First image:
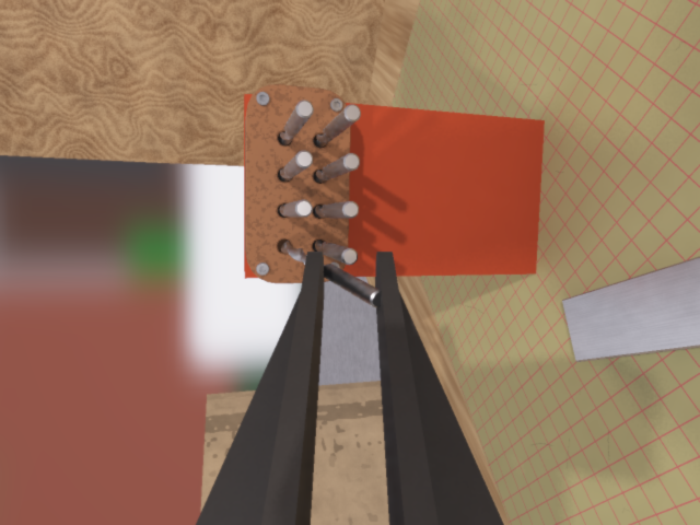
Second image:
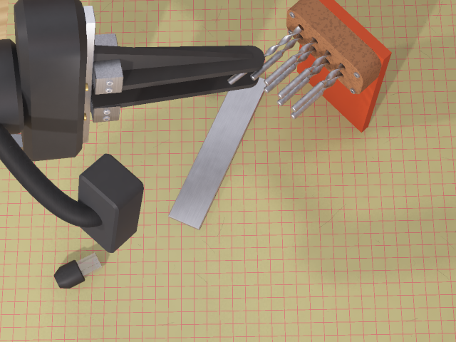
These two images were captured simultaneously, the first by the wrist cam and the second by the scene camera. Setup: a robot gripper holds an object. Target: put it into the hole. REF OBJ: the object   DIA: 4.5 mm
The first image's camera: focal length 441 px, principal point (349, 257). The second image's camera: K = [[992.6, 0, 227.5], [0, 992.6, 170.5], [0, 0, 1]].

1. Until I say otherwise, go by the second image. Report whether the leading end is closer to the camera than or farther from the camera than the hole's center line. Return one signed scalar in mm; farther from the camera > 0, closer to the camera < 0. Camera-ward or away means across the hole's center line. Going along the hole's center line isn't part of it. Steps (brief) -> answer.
Leading end at (300, 28), hole at (301, 27)
Gap along the axis ≈ 0.7 mm
Pushed straight in, it lands at (301, 27)
Its miss has a component of 0.0 px farther from the camera
Scale that way ≈ 0.54 px/mm
Offset = 0.0 / 0.54 = 0.0 mm
Answer: 0.0

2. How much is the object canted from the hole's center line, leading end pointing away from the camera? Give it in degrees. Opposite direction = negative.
-19

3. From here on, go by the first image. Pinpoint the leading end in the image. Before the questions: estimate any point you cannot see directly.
(284, 246)

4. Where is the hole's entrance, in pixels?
(284, 246)

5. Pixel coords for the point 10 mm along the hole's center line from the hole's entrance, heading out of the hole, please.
(288, 248)

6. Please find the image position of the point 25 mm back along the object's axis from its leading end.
(317, 264)

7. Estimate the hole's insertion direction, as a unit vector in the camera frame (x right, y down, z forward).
[-0.26, -0.09, 0.96]

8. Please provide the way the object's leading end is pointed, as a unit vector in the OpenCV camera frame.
[-0.51, -0.25, 0.82]

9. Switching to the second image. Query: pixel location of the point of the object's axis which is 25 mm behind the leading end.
(269, 52)

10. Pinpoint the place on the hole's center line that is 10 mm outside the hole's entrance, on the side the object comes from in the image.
(289, 37)

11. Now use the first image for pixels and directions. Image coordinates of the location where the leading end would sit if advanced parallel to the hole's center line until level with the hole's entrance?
(284, 246)
